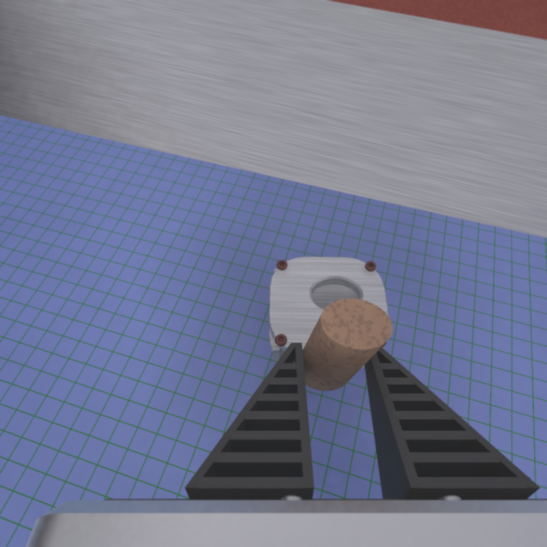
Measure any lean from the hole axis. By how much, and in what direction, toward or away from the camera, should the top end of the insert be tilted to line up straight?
4° toward the camera
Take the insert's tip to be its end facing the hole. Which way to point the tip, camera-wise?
Away from the camera.
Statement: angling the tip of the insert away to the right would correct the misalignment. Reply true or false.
true
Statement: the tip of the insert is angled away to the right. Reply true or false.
false
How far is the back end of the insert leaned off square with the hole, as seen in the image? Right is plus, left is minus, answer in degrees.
7°
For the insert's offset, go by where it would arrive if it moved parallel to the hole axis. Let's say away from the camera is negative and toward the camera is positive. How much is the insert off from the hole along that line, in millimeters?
+37.0 mm
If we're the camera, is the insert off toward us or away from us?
toward us
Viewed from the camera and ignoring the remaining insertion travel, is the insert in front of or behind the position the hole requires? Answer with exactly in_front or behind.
in_front
